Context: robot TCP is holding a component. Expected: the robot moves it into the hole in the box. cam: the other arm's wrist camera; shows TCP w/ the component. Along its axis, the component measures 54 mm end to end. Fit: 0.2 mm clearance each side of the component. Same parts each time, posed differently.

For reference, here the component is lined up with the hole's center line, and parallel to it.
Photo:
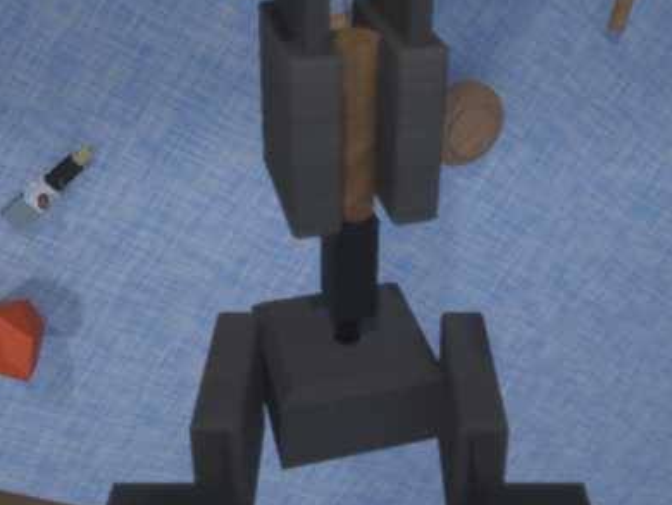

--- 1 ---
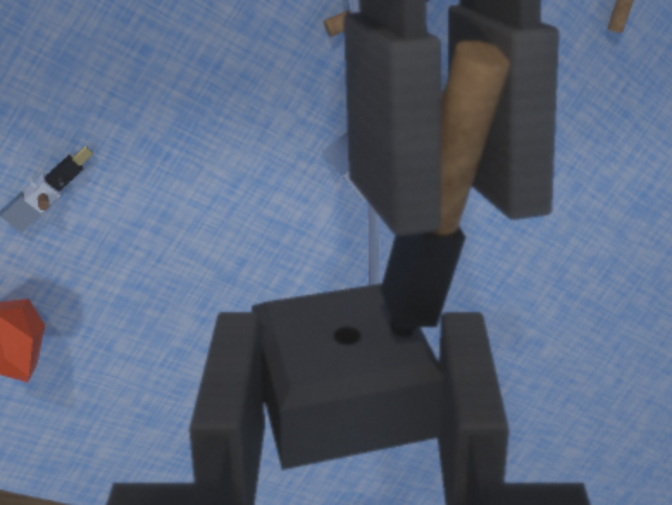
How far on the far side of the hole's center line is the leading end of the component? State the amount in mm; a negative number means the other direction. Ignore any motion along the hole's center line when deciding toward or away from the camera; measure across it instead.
-1
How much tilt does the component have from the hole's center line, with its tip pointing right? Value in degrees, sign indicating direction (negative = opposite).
-10

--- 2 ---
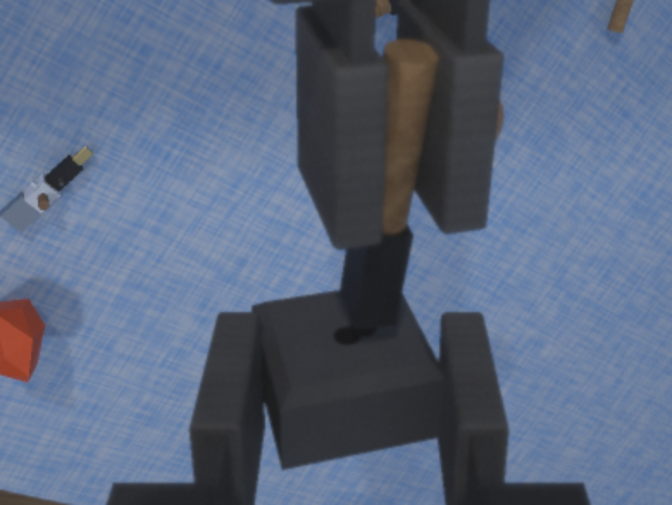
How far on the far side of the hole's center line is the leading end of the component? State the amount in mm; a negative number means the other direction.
-1
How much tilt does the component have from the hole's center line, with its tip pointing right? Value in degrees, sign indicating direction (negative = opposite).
-6

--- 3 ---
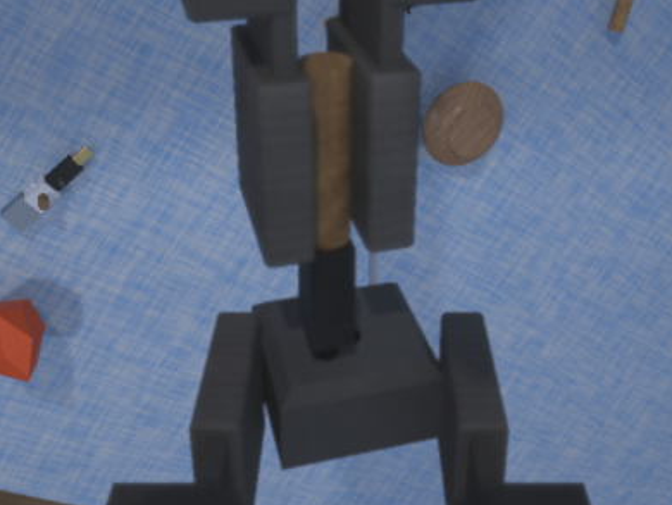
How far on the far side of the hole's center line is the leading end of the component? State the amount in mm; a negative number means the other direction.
-5
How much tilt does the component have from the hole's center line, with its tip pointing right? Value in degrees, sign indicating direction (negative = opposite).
1

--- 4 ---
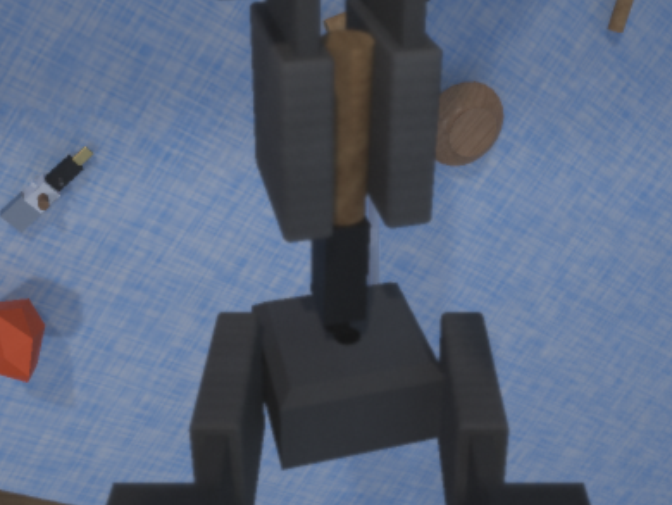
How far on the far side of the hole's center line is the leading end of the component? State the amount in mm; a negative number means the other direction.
-1
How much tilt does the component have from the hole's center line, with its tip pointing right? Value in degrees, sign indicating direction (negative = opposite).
-1

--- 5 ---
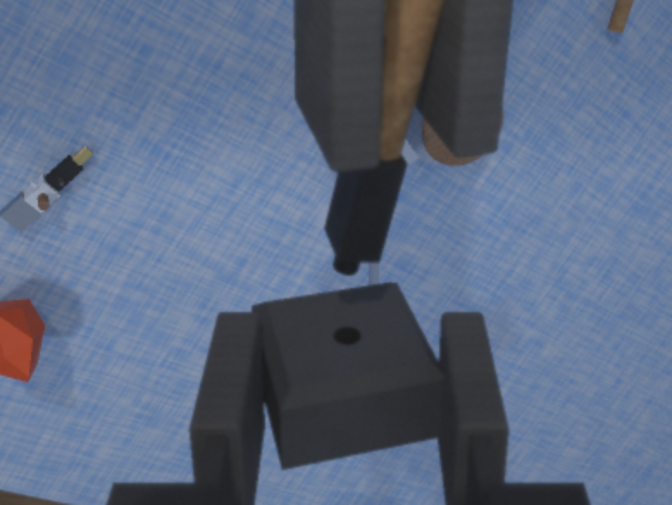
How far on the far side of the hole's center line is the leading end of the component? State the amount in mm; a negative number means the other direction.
2
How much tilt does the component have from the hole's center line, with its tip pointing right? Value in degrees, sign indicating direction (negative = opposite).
-12

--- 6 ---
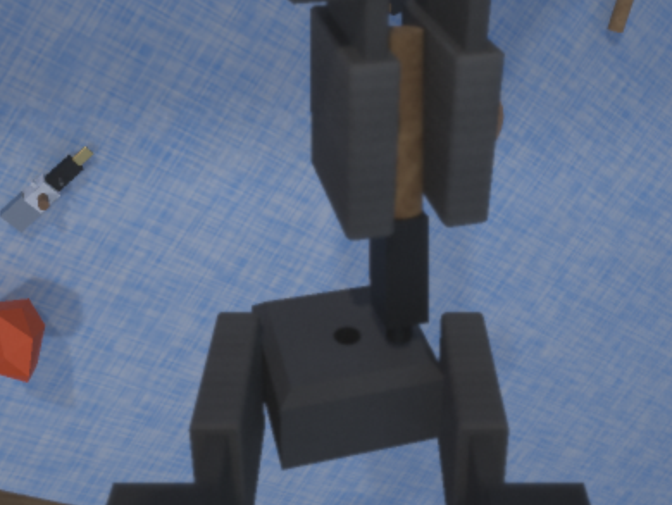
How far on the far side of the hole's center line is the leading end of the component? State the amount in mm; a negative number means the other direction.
-2
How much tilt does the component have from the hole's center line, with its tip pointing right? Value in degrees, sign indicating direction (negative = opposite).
3

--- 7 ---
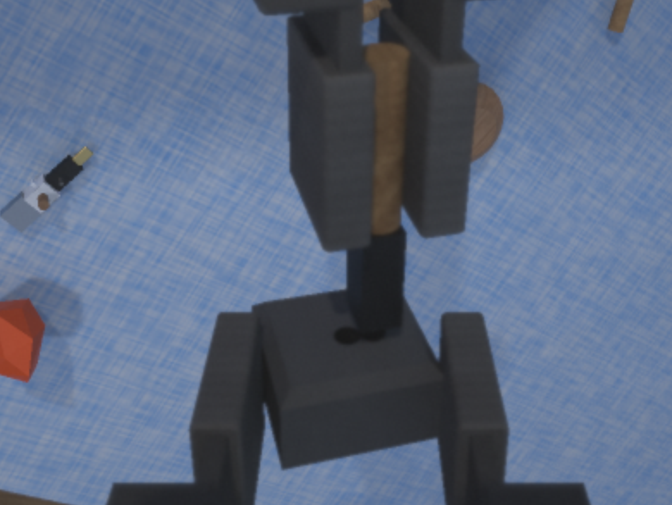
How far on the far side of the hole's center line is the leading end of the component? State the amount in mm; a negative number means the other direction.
1
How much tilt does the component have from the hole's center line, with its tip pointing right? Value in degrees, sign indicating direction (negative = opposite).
0
